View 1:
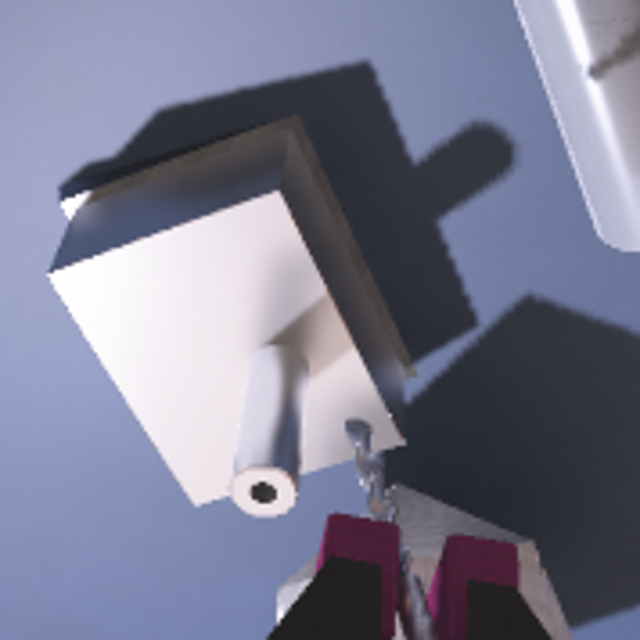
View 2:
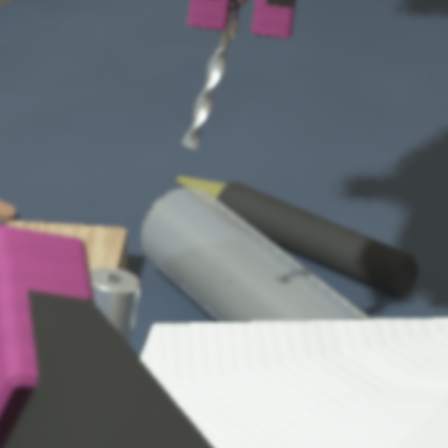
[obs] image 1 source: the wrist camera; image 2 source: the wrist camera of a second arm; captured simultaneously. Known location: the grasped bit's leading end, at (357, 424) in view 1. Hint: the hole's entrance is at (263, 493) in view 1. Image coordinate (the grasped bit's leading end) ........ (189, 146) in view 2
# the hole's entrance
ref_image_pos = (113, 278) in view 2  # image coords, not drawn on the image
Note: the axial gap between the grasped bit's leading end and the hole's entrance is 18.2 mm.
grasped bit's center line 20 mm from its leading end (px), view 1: (386, 521)
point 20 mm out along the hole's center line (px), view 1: (252, 592)
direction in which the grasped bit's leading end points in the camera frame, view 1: [-0.29, -0.53, 0.79]
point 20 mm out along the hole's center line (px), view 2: (127, 180)
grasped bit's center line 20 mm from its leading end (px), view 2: (221, 53)
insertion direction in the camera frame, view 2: [-0.11, 0.95, 0.28]
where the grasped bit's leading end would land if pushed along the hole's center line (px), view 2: (176, 229)
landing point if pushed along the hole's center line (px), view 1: (361, 337)
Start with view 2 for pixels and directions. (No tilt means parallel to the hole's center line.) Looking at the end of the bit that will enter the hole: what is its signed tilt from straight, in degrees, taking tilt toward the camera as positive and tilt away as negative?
8°
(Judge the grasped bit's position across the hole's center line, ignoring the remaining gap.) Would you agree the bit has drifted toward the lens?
No
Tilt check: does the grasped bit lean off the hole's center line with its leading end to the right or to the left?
left
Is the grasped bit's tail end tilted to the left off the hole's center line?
no
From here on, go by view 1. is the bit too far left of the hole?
no
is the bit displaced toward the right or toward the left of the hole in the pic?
toward the right
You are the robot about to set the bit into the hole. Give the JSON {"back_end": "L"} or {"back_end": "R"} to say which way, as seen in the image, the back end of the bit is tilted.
{"back_end": "R"}
